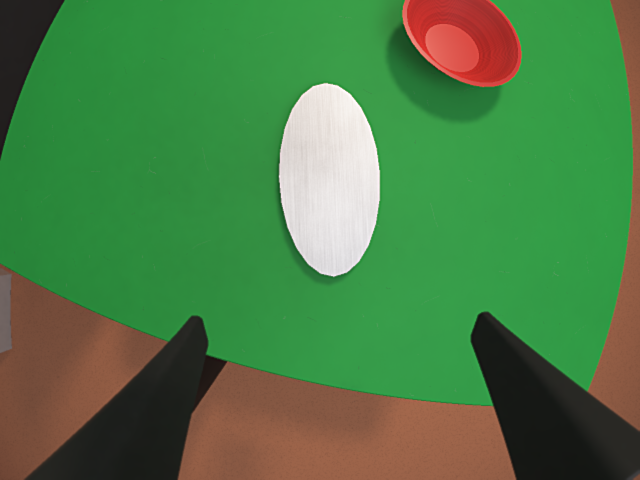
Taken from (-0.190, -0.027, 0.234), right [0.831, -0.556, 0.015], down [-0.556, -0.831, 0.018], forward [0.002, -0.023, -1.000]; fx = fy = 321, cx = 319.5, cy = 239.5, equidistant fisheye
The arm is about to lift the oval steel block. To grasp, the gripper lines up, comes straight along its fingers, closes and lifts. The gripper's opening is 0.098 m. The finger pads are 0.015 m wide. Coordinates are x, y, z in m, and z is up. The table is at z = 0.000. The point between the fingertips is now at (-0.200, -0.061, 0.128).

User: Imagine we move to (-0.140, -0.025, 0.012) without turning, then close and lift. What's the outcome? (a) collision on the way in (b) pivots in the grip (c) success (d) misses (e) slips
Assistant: a

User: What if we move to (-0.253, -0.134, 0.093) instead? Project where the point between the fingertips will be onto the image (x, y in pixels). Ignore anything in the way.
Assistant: (328, 466)

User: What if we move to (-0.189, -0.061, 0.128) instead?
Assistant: (370, 314)

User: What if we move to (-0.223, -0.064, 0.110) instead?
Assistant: (296, 354)

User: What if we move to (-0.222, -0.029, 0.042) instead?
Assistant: (272, 265)

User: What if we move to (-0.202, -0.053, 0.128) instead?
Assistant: (327, 316)

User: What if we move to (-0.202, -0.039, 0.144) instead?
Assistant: (302, 290)

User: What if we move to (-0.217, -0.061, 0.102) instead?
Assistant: (305, 335)

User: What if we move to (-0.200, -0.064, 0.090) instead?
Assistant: (341, 314)
